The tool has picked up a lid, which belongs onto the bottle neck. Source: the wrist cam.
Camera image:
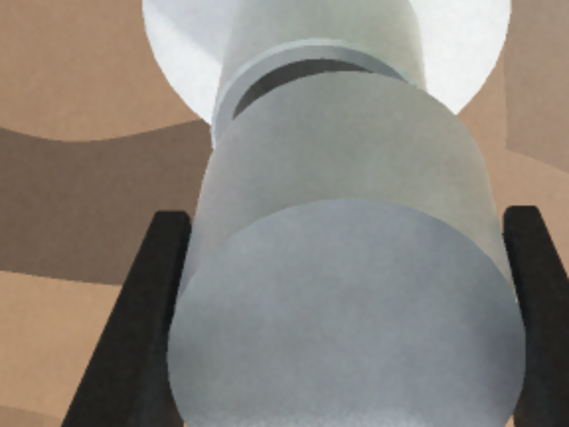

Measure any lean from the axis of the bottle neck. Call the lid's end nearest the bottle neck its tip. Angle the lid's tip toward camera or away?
toward
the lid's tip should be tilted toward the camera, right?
yes
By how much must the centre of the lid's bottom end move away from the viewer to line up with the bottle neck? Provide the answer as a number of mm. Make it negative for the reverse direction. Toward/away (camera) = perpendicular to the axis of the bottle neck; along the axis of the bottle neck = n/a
-0.2
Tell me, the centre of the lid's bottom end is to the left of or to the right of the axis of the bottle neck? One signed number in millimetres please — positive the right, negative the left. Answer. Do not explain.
2.5
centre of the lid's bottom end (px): x=346, y=202
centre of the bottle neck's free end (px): x=321, y=136
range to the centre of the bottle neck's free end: 10.3 cm
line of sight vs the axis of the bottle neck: 40 deg
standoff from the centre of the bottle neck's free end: 8.3 mm
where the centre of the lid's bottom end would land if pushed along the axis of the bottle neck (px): x=346, y=138
